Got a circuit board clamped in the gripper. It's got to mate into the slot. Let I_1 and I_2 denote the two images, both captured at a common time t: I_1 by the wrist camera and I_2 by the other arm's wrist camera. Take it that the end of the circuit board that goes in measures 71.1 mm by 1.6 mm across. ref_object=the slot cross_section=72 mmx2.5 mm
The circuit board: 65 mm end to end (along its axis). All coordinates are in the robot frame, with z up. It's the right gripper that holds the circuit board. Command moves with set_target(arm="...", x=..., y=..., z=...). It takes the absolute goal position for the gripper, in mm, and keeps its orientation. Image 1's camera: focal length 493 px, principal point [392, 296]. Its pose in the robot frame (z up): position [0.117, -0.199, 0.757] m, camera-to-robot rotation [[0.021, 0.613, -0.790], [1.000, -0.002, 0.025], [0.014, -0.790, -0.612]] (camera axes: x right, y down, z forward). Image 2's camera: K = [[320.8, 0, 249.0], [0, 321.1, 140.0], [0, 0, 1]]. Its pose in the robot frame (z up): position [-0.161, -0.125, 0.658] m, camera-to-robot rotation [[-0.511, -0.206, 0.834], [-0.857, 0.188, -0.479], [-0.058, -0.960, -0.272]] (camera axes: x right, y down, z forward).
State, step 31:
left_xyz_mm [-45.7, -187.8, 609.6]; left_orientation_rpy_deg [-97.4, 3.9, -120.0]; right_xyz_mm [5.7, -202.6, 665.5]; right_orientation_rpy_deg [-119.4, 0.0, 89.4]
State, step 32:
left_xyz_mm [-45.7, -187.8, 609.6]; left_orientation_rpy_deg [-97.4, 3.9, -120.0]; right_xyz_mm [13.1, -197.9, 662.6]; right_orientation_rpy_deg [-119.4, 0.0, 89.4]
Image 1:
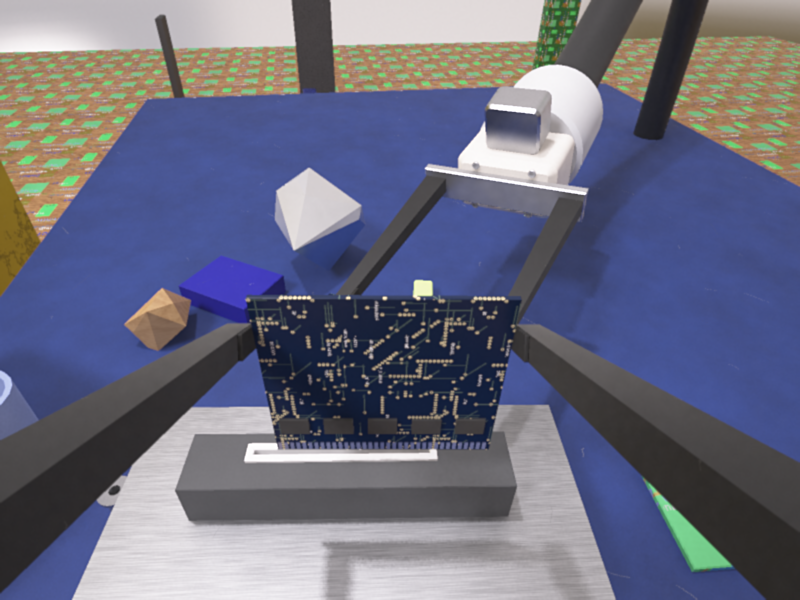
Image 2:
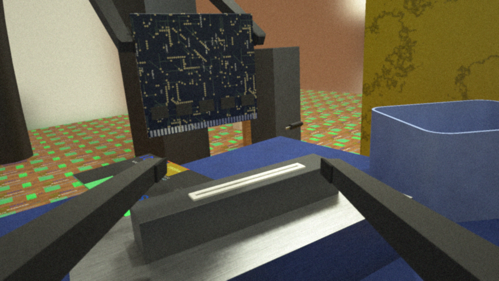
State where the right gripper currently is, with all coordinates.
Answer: [13.1, -197.9, 662.6]
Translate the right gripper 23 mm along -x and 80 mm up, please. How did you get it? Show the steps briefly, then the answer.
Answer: Now at [13.1, -197.9, 662.6]
Move by [-23.0, 0.0, 80.0]
x: 13.1 - 23.0 = -9.9
y: -197.9 + 0.0 = -197.9
z: 662.6 + 80.0 = 742.6
Answer: set_target(arm="right", x=-9.9, y=-197.9, z=742.6)
